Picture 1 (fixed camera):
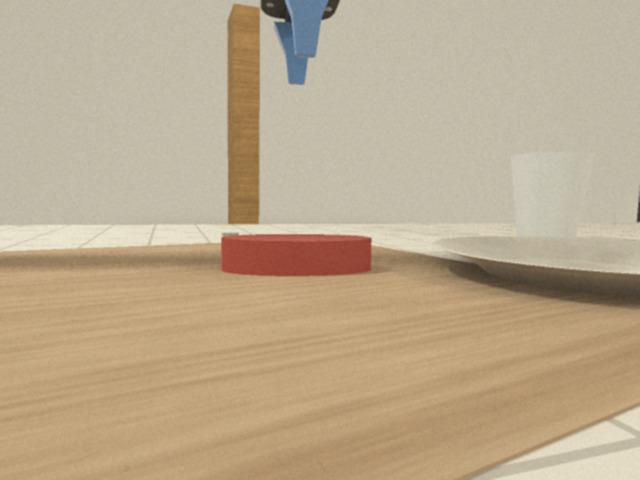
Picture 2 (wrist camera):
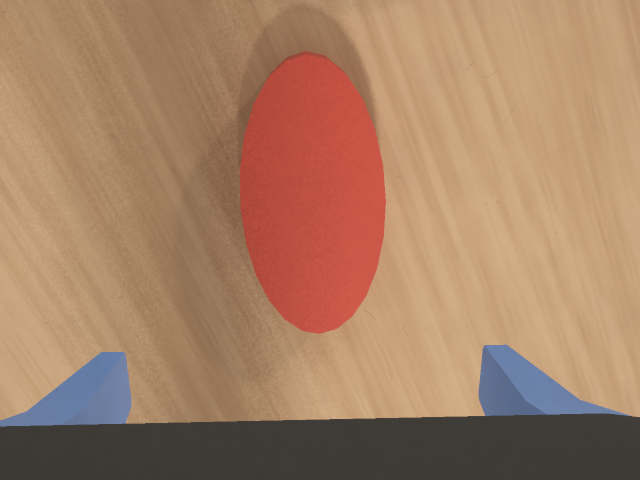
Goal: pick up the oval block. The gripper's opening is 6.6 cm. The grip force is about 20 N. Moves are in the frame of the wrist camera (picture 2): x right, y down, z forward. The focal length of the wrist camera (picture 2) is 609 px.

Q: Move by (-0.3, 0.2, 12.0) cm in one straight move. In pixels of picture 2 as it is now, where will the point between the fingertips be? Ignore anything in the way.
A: (304, 309)

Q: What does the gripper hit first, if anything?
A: Nothing
